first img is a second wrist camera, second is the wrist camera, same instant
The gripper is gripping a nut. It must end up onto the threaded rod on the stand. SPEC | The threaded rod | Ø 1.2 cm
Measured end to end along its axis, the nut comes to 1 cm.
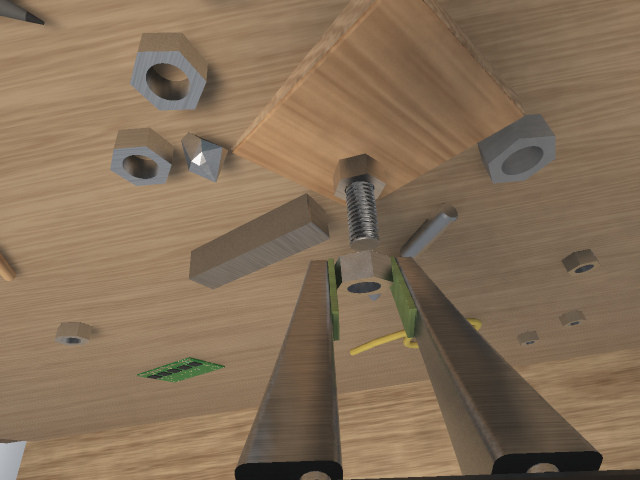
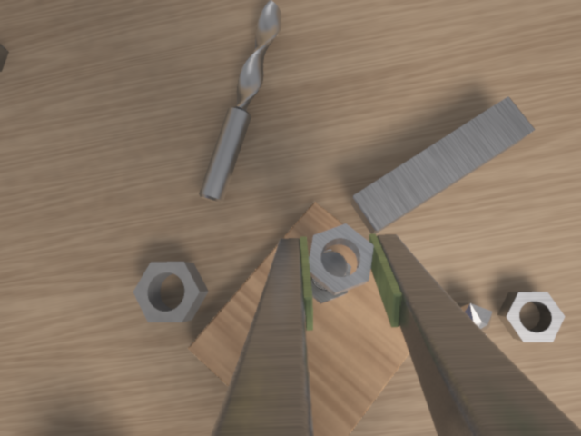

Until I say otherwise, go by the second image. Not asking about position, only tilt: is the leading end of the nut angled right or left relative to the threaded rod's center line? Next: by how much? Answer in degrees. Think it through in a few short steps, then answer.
Leading end at (338,262)
10 mm back along its center line: (340,257)
If it were straight, that would be at (341,257)
The difference has a component of 1.0 px left
At about 3.19 px/mm, that's 1.0 / 3.19 = 0.3 mm
Its tail end leans asin(0.3 / 10) = 2° that way, so its leading end points right
Answer: 2 degrees right

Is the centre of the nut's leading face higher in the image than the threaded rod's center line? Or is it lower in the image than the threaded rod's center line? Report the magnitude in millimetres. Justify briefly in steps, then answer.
Leading end at (338,262), threaded rod at (330,266)
Gap along the axis ≈ 6.8 mm
Pushed straight on, it lands at (336,265)
Its miss has a component of 1.2 px up in the image
Scale that way ≈ 2.84 px/mm
Offset = 1.2 / 2.84 = 0.4 mm
Answer: 0.4 mm higher
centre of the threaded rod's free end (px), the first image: (365,245)
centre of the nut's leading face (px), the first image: (360,261)
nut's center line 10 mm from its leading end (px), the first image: (364,287)
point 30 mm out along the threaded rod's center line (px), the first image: (372,322)
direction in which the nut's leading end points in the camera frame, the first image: [-0.06, -0.89, 0.45]
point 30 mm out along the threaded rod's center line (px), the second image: (339,251)
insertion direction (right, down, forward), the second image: [0.01, 0.26, 0.97]
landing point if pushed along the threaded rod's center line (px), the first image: (359,245)
